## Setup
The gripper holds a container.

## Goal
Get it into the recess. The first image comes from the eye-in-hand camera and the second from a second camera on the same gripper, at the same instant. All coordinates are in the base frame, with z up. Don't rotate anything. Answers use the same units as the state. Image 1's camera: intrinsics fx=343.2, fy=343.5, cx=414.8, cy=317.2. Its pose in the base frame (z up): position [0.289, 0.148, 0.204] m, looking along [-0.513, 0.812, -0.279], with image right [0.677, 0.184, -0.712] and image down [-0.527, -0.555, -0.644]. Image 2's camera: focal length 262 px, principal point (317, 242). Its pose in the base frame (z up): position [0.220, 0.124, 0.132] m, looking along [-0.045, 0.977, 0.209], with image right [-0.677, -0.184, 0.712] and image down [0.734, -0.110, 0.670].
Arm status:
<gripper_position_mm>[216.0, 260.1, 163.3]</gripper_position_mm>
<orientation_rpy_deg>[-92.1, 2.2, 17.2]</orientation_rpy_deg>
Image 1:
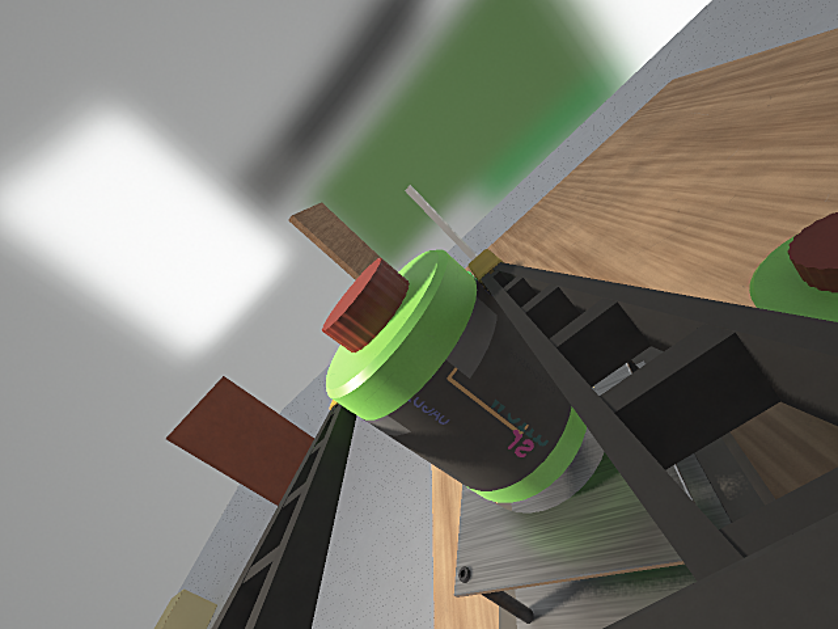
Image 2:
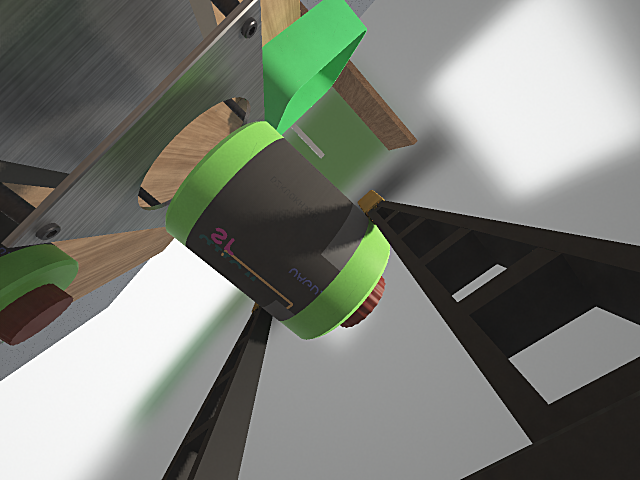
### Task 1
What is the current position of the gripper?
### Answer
[216.0, 260.1, 163.3]
